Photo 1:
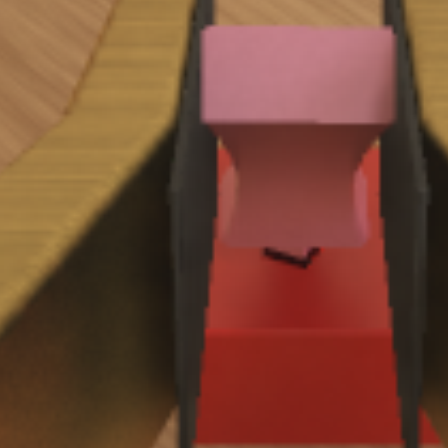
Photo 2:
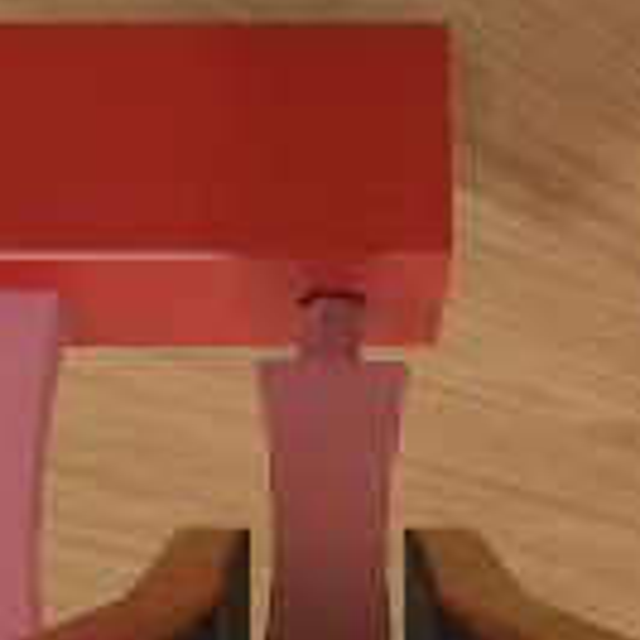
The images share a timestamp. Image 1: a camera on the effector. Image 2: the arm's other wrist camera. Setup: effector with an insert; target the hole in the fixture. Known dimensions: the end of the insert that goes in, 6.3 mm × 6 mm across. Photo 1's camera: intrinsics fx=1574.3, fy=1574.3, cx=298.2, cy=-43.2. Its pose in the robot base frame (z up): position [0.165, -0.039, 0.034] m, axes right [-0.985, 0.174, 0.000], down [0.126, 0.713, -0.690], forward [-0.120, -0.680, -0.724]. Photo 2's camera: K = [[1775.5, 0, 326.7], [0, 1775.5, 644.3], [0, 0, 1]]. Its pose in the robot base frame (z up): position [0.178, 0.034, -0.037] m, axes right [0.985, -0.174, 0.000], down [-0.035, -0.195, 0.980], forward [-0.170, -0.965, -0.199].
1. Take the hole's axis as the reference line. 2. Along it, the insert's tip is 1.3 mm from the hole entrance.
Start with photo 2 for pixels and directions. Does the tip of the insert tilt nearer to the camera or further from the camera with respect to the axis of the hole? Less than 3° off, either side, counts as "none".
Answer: further

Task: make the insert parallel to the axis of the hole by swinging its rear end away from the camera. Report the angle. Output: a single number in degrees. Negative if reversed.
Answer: 22.1

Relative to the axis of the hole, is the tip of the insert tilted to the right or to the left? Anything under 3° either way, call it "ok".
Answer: ok

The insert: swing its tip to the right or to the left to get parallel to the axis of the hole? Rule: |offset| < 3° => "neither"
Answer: neither

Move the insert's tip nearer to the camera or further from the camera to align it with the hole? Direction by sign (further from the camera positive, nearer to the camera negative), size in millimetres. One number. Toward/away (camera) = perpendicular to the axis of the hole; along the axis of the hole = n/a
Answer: 0.0
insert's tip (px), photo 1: (293, 229)
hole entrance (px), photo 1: (293, 236)
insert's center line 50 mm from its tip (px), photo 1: (298, 90)
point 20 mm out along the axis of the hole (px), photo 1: (292, 118)
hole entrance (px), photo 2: (332, 304)
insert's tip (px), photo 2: (332, 316)
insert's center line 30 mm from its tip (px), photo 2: (329, 560)
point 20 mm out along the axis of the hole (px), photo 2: (332, 497)
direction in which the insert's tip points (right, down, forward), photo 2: [0.01, -0.83, 0.55]
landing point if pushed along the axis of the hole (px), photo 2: (332, 304)
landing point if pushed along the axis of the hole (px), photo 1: (293, 236)
